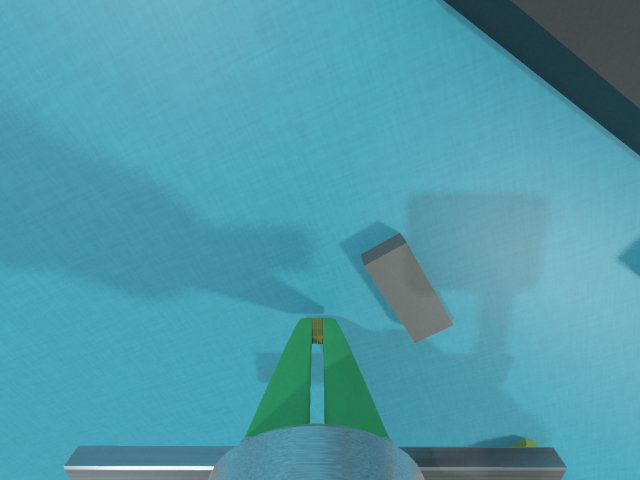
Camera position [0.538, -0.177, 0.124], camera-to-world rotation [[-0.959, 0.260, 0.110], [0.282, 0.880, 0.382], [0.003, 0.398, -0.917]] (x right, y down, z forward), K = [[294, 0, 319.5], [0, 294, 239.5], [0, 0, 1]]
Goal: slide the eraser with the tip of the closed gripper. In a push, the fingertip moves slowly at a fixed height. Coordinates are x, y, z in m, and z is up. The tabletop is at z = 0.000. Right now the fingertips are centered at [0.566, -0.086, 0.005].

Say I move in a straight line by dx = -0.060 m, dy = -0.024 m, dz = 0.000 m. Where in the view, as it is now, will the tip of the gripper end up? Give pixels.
[431, 248]

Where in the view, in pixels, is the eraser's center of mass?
[407, 290]

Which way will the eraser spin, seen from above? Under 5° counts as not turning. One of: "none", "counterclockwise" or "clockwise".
clockwise
